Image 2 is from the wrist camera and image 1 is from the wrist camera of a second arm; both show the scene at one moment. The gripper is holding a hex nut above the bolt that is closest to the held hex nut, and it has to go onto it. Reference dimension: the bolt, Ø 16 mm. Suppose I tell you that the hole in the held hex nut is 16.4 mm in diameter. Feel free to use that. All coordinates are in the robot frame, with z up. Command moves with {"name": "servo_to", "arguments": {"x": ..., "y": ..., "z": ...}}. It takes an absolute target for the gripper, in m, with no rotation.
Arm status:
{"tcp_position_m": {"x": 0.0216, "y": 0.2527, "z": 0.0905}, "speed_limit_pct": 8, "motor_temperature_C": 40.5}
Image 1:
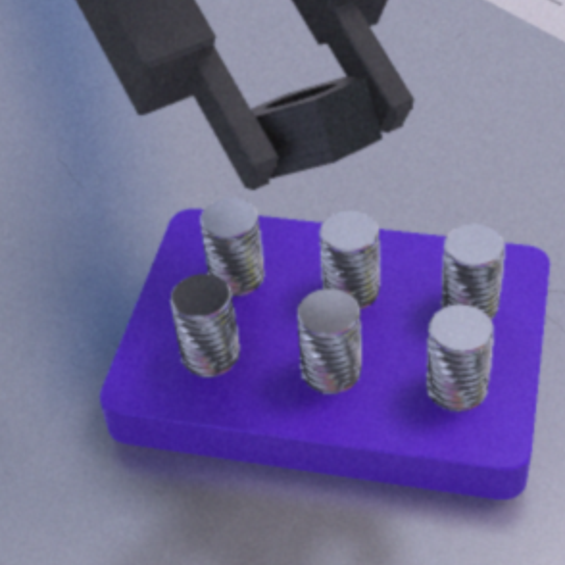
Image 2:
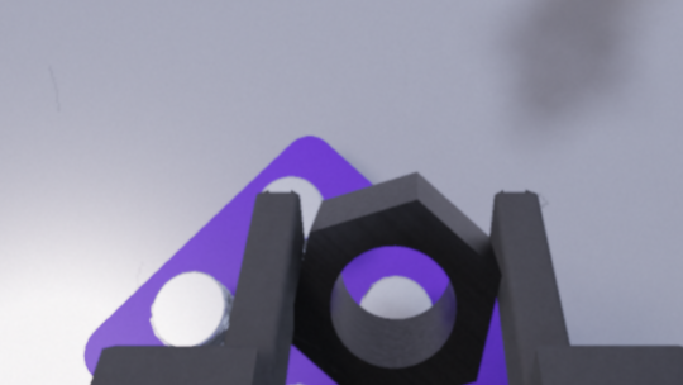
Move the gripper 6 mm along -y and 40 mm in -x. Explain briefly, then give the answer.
Now at {"x": 0.0216, "y": 0.2527, "z": 0.0905}
Move by {"x": -0.0400, "y": -0.0060, "z": 0.0000}
x: 0.0216 - 0.0400 = -0.0184
y: 0.2527 - 0.0060 = 0.2467
z: 0.0905 + 0.0000 = 0.0905
Final answer: {"name": "servo_to", "arguments": {"x": -0.0184, "y": 0.2467, "z": 0.0905}}
